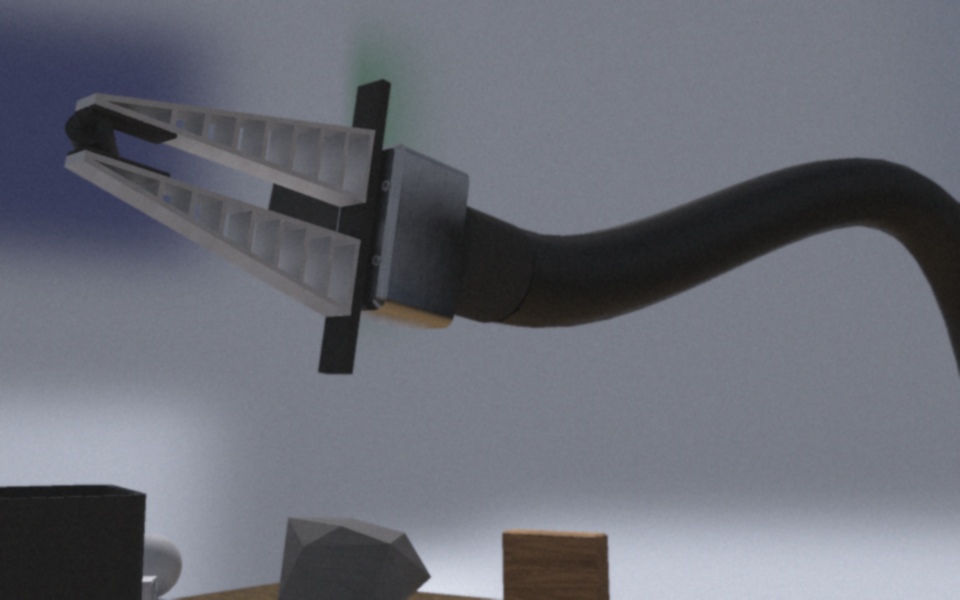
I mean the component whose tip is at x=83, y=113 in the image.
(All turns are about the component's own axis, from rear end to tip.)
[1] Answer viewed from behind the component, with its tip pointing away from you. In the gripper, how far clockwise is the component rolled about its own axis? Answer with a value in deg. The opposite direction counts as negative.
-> 16
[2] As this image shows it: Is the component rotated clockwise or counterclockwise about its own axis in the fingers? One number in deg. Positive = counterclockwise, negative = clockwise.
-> 16
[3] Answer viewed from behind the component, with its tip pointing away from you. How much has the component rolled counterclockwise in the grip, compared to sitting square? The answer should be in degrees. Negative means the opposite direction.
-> -16
